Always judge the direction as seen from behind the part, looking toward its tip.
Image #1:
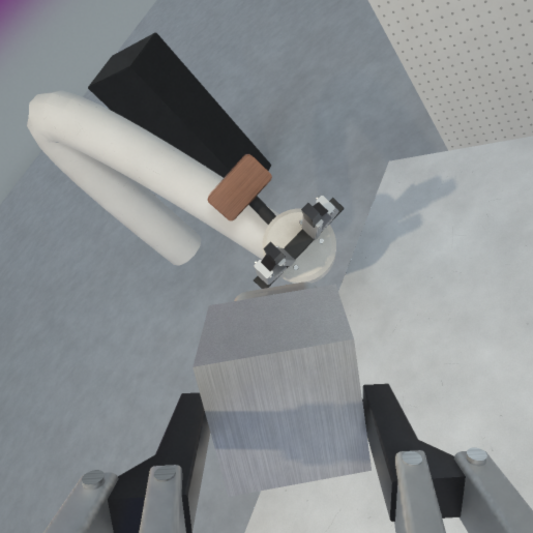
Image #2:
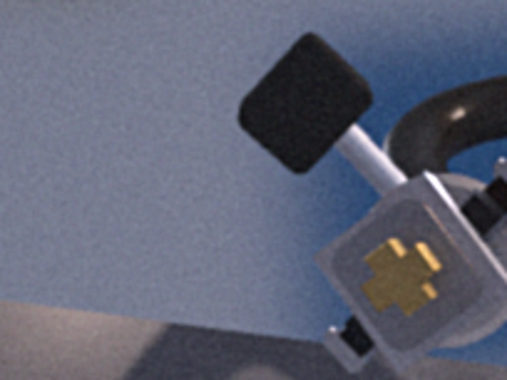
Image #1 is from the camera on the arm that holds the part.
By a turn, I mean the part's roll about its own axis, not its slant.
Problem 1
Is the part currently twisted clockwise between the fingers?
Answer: No
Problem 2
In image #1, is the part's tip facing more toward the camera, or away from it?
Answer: Away
